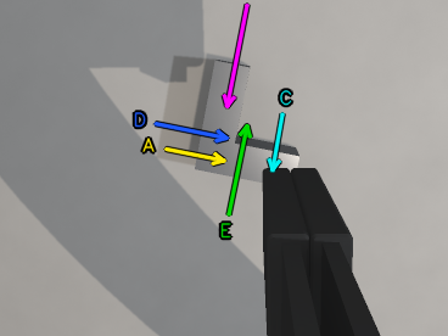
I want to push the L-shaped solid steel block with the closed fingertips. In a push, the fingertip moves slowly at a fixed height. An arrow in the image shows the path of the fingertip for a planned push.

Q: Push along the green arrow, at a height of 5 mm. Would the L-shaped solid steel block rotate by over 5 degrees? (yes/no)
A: yes
